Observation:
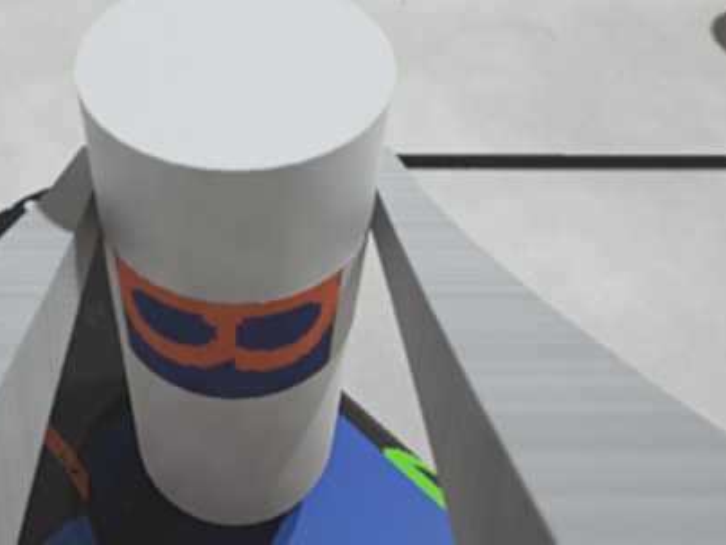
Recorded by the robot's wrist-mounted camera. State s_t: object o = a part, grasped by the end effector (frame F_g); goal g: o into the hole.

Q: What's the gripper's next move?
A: Swing the part's upper end 2.3° away from the camera, pivoting on its bottom. Shift the part 5.9 mm left and 4.1 mm towards the camera. Then push it straight in.
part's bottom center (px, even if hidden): (235, 426)
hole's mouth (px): (187, 475)
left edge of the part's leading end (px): (148, 431)
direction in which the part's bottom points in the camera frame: [0.00, 0.75, 0.66]
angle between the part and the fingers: 69.7°
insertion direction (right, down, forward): [0.00, 0.77, 0.63]
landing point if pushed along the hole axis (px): (235, 438)
